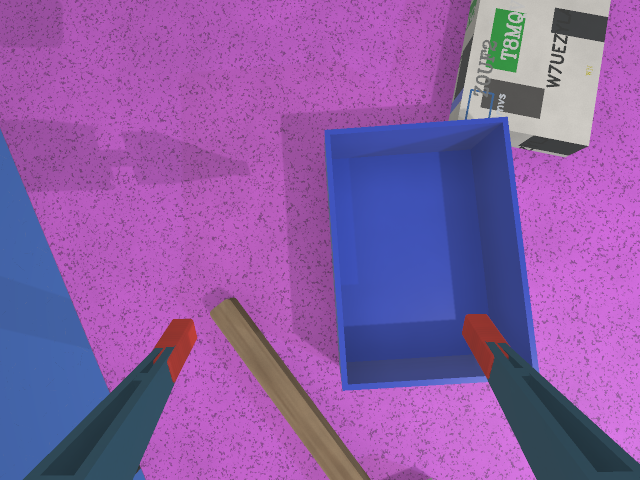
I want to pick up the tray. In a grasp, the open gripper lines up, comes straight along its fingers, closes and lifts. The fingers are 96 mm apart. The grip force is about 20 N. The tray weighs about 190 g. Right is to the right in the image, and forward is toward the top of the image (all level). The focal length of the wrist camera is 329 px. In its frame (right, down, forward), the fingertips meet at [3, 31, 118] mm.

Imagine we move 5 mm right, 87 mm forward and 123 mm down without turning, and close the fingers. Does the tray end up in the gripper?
Yes.

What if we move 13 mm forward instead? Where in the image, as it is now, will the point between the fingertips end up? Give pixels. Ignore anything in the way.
[328, 291]

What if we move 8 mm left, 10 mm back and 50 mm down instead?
[313, 330]
